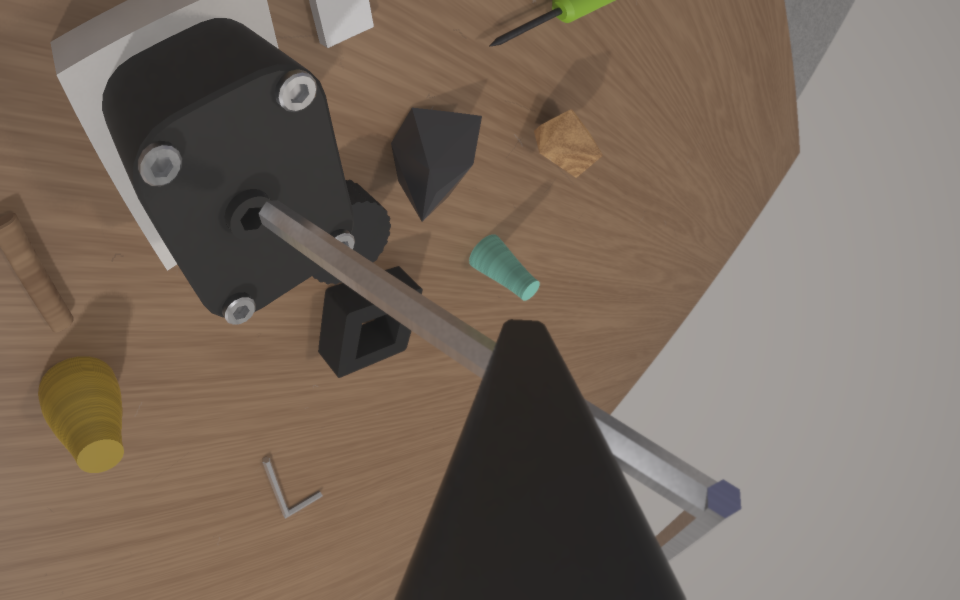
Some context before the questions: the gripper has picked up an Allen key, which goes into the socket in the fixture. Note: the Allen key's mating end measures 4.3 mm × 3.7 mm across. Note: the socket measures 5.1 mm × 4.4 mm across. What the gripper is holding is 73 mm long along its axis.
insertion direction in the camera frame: [-0.66, -0.61, 0.45]
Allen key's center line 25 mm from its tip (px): [384, 290]
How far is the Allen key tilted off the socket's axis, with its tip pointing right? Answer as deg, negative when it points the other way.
-11
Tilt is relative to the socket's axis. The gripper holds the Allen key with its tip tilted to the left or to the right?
The tip is tilted to the left.
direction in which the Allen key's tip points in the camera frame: [-0.79, -0.48, 0.38]
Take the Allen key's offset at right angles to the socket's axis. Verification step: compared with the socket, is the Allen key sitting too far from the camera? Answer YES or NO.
NO
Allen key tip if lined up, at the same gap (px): [274, 246]
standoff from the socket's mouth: 8.5 mm
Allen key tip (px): [269, 211]
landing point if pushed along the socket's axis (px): [247, 184]
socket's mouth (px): [253, 218]
